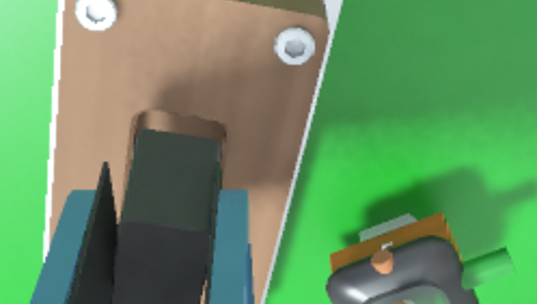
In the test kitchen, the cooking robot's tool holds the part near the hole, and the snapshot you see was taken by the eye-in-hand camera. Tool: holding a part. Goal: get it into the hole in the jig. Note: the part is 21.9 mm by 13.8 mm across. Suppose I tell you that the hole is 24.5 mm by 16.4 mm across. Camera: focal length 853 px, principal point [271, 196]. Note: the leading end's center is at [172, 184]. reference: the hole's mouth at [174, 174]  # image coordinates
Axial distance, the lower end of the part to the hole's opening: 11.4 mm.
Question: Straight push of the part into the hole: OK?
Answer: Not yet. Tilt the part's back end 4.6 deg towards the camera, pivoting on its leading end. Move the part 5.6 mm away from the camera. Then guide it straight in.

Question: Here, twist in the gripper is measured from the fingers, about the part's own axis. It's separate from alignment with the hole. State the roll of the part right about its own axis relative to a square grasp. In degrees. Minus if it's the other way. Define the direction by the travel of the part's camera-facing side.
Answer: 11.0
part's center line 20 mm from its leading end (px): [161, 265]
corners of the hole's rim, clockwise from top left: [136, 110], [228, 125], [207, 231], [123, 219]
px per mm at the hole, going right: 5.4
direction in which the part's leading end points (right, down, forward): [0.00, -0.64, 0.77]
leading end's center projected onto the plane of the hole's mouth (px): [177, 148]
